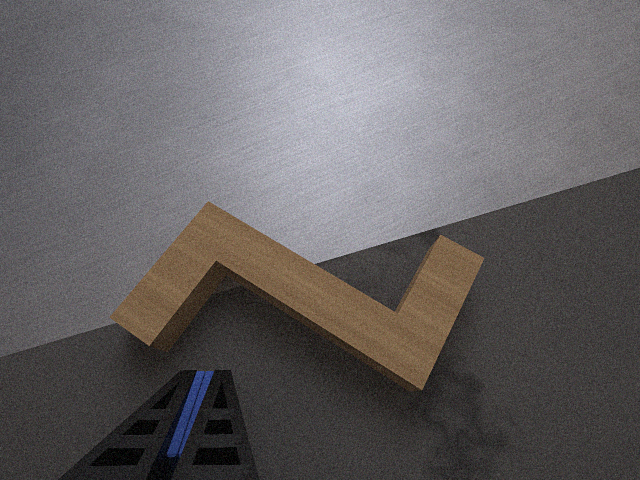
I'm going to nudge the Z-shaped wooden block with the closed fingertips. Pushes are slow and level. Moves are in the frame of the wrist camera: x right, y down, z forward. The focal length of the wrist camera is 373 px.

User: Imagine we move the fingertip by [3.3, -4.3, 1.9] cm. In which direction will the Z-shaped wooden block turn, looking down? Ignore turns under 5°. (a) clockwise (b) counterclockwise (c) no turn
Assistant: a

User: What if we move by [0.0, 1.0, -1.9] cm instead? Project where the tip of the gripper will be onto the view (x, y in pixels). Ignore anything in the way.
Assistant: [185, 453]

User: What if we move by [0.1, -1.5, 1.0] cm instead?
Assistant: [221, 325]
